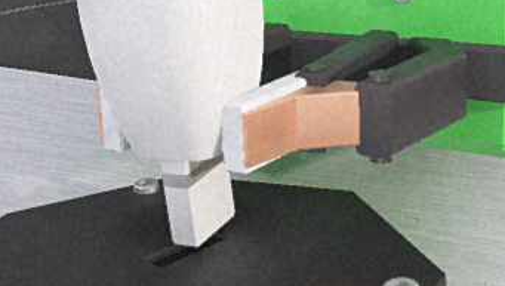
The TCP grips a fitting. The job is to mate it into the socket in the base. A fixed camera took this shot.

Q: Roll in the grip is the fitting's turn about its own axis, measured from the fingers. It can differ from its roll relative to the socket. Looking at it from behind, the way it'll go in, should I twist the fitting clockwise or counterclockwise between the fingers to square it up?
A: clockwise
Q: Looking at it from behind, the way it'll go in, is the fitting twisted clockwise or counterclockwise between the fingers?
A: counterclockwise
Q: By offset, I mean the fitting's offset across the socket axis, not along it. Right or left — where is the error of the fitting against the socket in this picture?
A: Right
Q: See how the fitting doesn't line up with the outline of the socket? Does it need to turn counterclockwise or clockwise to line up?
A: clockwise
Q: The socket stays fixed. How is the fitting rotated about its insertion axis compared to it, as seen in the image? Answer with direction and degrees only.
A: counterclockwise 23 degrees
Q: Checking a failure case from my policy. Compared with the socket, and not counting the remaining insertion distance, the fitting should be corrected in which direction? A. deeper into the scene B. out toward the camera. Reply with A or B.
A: B
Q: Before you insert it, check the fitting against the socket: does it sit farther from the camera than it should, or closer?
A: Farther
